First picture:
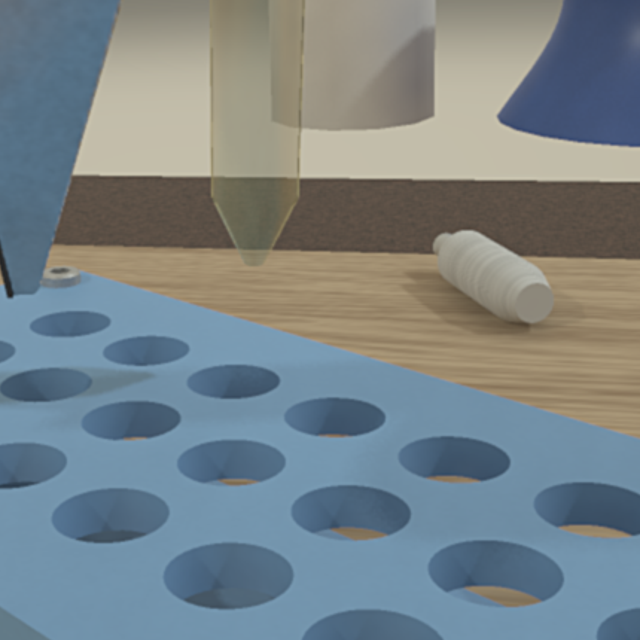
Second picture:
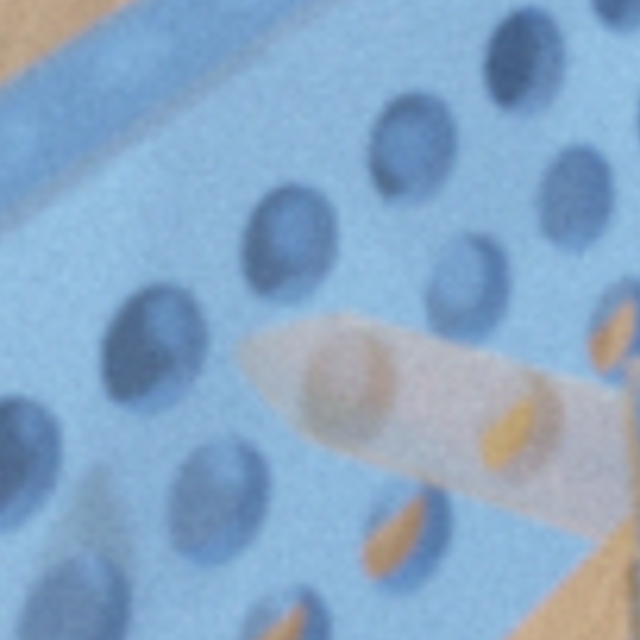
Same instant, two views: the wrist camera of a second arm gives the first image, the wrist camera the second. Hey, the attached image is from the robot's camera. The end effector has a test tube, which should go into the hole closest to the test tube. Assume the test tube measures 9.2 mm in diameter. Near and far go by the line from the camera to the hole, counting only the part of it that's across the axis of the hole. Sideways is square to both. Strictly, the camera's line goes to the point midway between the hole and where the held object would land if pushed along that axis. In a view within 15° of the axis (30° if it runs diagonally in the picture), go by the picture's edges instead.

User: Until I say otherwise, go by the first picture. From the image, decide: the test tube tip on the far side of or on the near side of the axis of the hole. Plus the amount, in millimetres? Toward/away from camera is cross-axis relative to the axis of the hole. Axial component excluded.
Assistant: Far side, 1 mm

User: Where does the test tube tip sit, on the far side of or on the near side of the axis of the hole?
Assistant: Far side
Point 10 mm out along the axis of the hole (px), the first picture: [230, 295]
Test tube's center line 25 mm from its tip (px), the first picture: [256, 43]
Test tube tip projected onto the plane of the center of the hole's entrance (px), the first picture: [256, 377]
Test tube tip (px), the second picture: [244, 351]
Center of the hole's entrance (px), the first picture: [233, 381]
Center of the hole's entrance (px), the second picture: [154, 349]

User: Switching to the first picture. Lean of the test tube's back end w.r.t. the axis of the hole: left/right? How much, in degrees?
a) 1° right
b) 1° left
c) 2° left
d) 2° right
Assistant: d

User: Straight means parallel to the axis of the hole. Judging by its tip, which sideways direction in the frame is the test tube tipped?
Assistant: Left

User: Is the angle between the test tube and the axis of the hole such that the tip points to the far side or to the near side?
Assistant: Far side

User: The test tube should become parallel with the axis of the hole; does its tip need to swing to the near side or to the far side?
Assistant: Near side
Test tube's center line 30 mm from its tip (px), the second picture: [569, 452]
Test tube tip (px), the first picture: [254, 261]
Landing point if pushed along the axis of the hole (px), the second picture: [153, 314]
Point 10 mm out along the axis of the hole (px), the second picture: [221, 377]

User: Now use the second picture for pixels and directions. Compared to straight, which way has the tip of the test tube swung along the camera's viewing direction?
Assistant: Toward the camera

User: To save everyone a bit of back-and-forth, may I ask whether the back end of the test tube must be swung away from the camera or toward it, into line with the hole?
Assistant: Toward
